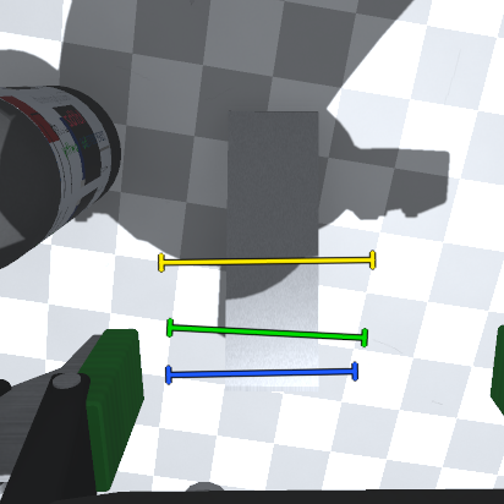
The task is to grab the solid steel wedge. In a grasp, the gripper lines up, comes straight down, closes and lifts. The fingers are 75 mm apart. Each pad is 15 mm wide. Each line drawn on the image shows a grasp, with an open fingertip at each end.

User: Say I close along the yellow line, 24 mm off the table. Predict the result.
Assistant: It's held firmly, and lifts cleanly.
